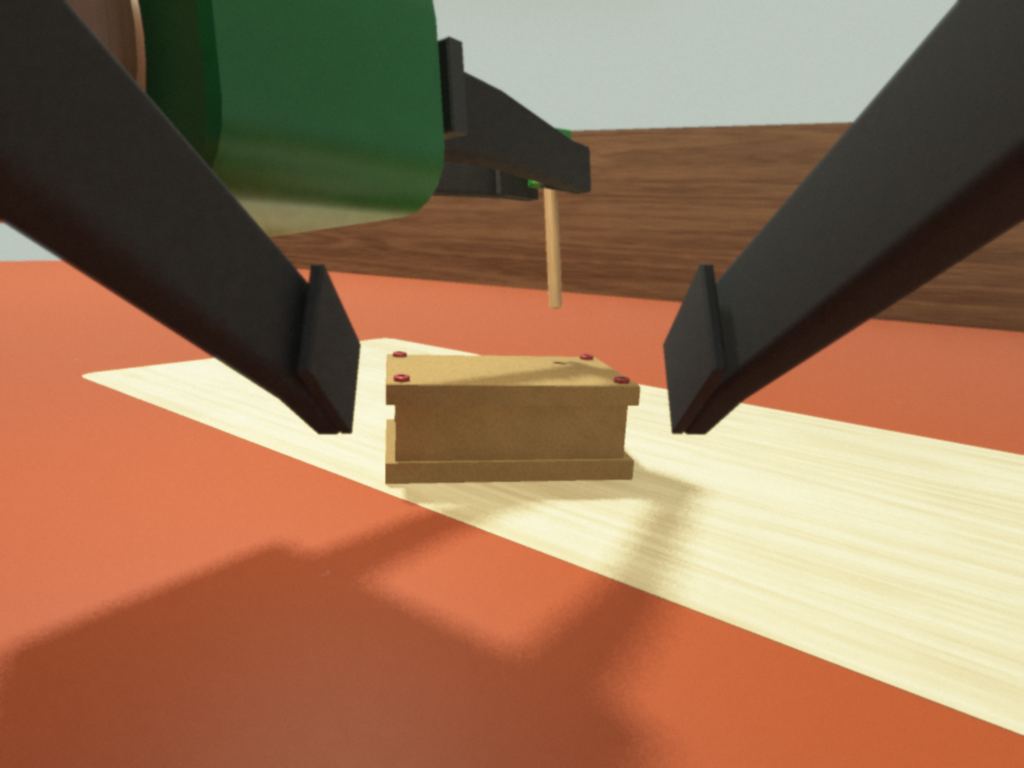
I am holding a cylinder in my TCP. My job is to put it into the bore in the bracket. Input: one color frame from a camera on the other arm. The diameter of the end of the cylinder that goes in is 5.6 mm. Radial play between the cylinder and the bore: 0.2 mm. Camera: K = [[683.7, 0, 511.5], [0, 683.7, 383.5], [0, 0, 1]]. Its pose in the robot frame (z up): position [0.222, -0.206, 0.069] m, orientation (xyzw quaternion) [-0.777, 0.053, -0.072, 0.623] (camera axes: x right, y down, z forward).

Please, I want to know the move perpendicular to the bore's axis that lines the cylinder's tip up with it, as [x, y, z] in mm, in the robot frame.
[0.4, -11.6, 0.0]

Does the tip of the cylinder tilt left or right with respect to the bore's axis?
Right

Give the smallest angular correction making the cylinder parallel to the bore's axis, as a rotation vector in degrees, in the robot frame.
[6, 5, 0]

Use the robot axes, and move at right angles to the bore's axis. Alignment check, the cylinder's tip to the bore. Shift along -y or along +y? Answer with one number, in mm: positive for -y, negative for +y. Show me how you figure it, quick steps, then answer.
Move right ≈ 3.3 mm, along [0.97, -0.24, 0.00]
Move farther from the camera ≈ -11.1 mm, along [0.24, 0.97, 0.00]
y: 3.3 × -0.24 + -11.1 × 0.97 = -11.6 mm
Answer: +11.6

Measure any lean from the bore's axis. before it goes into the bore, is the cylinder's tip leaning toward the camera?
yes

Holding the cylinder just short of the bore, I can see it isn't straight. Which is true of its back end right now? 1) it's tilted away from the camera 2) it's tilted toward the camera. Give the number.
1

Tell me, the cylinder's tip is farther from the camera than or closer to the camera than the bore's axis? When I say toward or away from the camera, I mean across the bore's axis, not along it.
Farther

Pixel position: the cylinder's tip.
[555, 308]

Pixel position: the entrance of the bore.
[560, 362]

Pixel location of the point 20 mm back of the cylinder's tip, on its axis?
[553, 261]

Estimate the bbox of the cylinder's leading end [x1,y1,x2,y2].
[550, 308, 561, 308]

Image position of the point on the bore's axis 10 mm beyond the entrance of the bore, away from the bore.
[561, 339]

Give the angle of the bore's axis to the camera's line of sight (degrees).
80

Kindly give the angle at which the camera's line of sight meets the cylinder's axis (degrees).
89

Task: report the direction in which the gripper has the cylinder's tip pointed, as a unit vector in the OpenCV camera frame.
[0.05, 0.99, 0.13]

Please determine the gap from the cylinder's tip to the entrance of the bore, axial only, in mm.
21.7

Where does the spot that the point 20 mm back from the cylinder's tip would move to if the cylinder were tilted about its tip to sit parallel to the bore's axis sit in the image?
[558, 261]

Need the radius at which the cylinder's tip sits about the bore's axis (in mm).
11.6
